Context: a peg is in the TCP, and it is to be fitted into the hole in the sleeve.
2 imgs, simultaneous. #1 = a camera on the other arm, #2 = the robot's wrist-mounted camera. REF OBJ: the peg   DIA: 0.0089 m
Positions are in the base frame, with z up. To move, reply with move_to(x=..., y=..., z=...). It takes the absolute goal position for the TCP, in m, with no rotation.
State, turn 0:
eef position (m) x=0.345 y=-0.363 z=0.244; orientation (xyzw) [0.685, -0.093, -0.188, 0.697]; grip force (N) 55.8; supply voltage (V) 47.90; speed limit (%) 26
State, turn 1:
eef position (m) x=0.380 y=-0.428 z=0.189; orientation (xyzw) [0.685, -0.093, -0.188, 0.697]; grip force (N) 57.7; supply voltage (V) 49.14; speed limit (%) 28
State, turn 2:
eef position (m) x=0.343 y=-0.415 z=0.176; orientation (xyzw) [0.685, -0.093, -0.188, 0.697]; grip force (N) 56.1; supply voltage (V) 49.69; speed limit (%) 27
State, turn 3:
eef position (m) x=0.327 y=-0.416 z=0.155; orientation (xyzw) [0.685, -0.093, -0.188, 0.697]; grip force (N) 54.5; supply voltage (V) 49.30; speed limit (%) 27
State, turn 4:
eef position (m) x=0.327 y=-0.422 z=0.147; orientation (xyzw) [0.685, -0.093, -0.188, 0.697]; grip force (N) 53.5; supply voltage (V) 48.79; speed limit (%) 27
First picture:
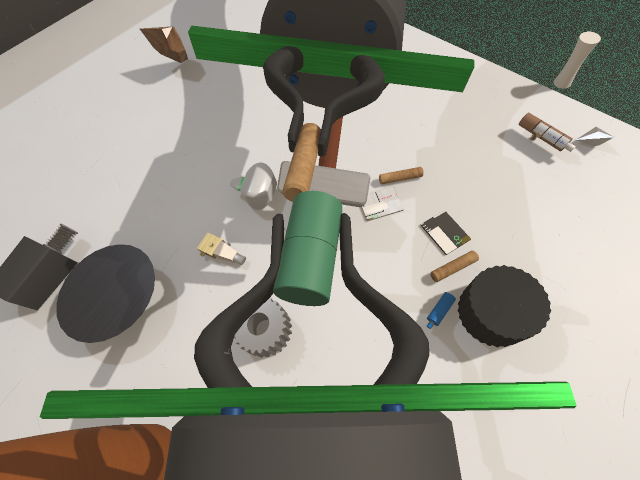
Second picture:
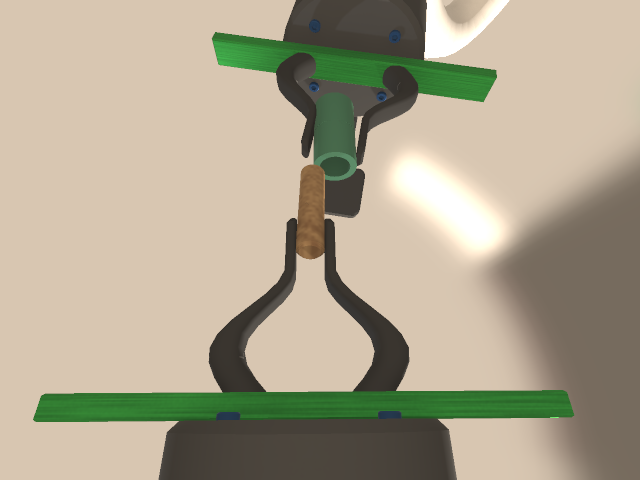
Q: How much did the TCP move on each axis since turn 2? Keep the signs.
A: x=-0.016 y=-0.007 z=-0.029
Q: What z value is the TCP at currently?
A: 0.147 m
